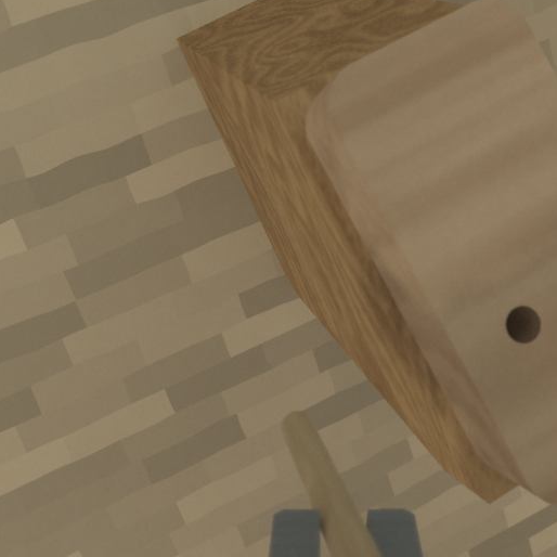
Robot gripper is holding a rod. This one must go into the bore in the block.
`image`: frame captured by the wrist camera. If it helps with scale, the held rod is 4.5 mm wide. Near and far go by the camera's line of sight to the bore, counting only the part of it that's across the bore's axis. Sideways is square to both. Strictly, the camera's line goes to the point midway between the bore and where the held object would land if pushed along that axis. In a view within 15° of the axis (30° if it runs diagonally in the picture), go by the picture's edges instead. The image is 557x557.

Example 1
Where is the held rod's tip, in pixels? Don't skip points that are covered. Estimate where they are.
[297, 426]

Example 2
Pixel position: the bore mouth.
[523, 324]

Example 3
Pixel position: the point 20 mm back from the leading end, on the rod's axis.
[326, 490]

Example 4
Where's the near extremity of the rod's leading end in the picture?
[282, 420]

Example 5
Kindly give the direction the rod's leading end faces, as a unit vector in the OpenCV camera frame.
[-0.18, -0.05, 0.98]

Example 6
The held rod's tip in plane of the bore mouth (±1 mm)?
yes

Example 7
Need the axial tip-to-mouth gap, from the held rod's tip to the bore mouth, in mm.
0.6

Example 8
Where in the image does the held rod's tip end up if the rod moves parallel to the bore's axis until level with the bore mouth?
[296, 425]

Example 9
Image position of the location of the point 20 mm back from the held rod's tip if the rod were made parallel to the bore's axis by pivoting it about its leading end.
[323, 458]

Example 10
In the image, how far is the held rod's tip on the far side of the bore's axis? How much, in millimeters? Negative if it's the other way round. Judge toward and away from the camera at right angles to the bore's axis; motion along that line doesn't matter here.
-25.2

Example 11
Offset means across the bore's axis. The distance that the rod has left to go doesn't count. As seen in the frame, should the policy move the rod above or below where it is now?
Above

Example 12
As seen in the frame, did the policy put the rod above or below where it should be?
Below

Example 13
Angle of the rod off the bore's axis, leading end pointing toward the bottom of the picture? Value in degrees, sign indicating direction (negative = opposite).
-9

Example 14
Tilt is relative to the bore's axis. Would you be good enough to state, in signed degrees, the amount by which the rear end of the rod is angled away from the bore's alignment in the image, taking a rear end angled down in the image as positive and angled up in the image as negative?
+9°

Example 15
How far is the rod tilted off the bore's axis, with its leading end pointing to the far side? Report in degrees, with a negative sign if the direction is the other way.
-5
